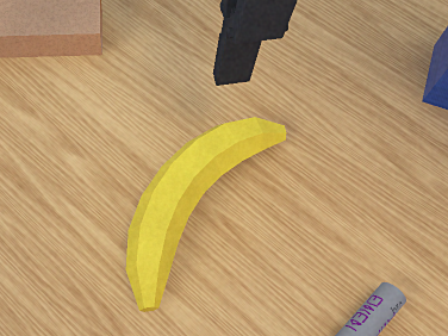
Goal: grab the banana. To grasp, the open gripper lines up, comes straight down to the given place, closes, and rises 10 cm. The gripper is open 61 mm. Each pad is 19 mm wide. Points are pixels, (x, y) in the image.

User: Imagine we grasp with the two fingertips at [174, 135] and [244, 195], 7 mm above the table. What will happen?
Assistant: It's held firmly, and lifts cleanly.
